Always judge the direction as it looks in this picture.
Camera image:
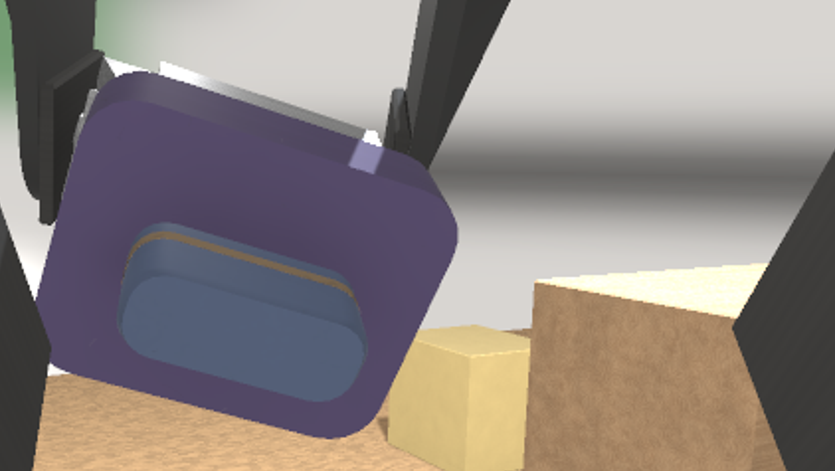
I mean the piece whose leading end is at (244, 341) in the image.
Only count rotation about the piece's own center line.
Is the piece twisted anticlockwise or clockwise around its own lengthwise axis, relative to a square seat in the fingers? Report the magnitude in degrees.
13 degrees clockwise
